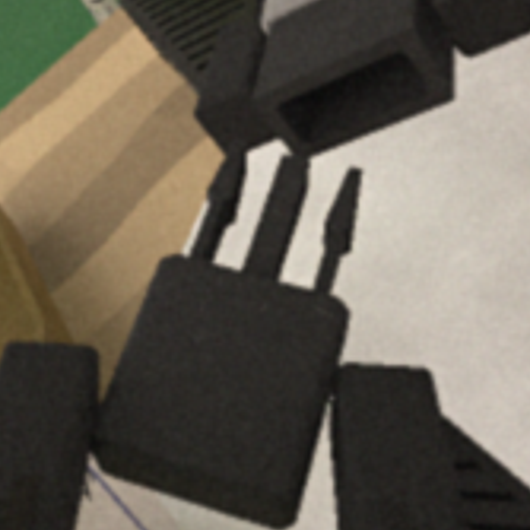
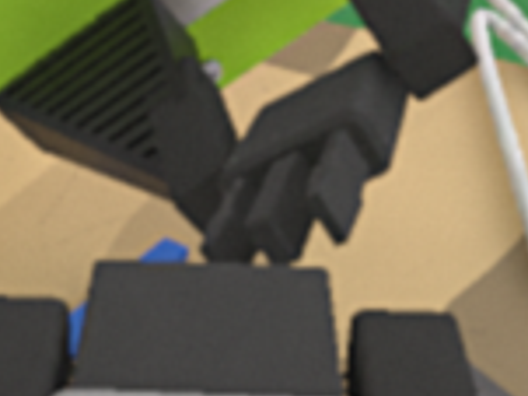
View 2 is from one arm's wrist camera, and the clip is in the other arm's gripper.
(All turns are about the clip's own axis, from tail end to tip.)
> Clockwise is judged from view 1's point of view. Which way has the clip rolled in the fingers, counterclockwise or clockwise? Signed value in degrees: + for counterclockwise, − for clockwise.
3
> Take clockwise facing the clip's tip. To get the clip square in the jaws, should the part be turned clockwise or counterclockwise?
Counterclockwise
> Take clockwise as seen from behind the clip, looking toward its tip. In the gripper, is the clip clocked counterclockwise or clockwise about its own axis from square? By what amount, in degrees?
Counterclockwise, 3°
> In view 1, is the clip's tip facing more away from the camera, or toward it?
Away
